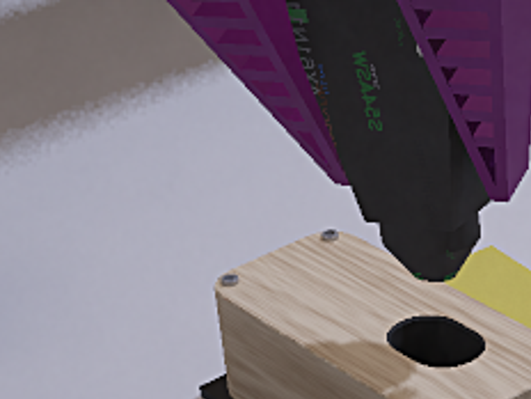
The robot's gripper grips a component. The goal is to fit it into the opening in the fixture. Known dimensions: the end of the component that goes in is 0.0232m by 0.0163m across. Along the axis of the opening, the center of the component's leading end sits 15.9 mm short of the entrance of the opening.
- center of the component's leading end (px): (436,275)
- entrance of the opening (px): (435,340)
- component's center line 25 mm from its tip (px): (421,169)
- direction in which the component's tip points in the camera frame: [0.15, 0.84, 0.53]
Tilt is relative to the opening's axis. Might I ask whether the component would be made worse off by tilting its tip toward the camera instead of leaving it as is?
Yes
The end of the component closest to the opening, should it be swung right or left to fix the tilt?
It should be swung left.
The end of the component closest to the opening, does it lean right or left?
It leans right.
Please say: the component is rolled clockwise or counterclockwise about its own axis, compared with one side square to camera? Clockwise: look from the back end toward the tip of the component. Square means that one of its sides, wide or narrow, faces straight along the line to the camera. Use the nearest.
clockwise
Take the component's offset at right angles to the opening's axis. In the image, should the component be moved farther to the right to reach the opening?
No
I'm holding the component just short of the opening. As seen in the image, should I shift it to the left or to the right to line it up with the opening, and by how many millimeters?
To the left, 0.9 mm
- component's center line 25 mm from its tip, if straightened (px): (430,172)
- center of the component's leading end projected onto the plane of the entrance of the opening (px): (439,336)
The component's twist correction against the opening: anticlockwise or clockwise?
The twist correction is clockwise.
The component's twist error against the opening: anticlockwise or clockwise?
The twist error is anticlockwise.
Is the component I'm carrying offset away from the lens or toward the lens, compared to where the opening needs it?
It's offset away from the lens.
